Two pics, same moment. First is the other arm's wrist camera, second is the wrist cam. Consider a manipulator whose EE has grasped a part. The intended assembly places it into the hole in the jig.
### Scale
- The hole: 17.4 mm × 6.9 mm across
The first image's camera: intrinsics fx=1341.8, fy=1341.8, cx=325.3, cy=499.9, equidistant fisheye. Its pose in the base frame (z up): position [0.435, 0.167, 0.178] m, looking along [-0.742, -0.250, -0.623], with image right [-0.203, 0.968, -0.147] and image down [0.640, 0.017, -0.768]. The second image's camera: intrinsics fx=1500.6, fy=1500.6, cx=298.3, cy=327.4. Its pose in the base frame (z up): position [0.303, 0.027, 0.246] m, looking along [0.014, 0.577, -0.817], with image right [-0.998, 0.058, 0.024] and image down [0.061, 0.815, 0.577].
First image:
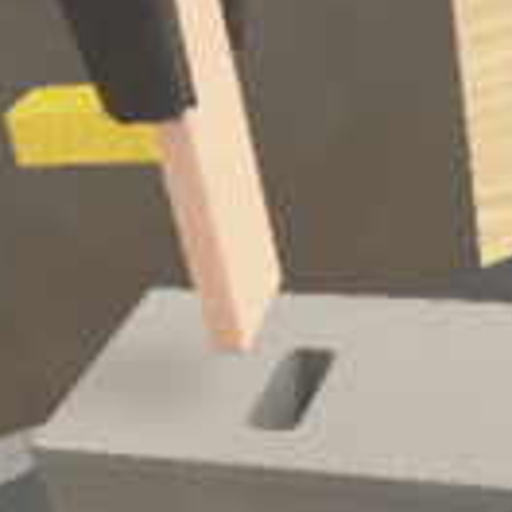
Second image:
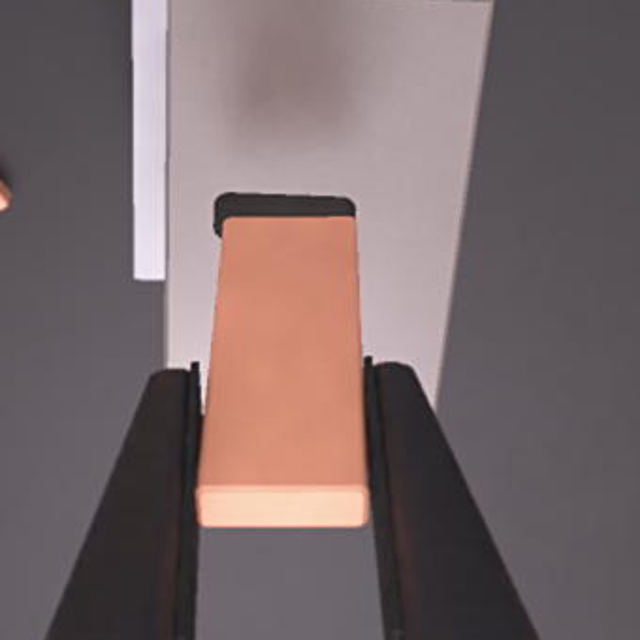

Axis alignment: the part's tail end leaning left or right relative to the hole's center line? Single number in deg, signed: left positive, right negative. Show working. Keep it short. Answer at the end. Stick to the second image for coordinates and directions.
Tip at (290, 233)
30 mm back along its center line: (285, 388)
If it were straight, that would be at (296, 392)
The difference has a component of 10.4 px left
At about 10.1 px/mm, that's 10.4 / 10.1 = 1.0 mm
Its tail end leans asin(1.0 / 30) = 2° that way, so its tip points right
Final answer: +2
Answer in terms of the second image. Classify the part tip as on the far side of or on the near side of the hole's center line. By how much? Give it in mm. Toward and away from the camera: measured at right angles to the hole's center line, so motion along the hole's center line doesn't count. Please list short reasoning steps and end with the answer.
The second image: tip at (290, 233), hole at (284, 218)
The first image: tip at (247, 314), hole at (292, 387)
Let g be the gap along the axis, d the offset away from the second image's camera, and s the offset to the right in the second image
s ≈ 0.6 mm
In the second image it looks 1.7 mm out along the axis: 0.52 g + 0.86 d = 1.7
In the first image it looks 9.5 mm out along the axis: 0.83 g - 0.2 d + 0.52 s = 9.5
Solving: g = 10.1 mm, d = -4.1 mm
Final answer: near side, 4.1 mm
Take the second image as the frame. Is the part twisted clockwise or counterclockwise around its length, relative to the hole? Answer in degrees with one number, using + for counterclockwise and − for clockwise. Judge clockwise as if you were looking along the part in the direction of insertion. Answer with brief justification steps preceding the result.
Across its tip, its midline runs from (228, 233) to (352, 232)
Matched to the hole, that would run from (228, 229) to (352, 236)
So it's rolled about 4° counterclockwise
Final answer: +4
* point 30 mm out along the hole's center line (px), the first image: (248, 165)
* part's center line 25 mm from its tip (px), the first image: (201, 127)
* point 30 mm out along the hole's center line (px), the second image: (288, 364)
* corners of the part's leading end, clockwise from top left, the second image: (227, 219), (352, 218), (352, 247), (228, 248)
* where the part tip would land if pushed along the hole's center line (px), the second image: (288, 189)
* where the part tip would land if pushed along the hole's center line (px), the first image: (262, 384)
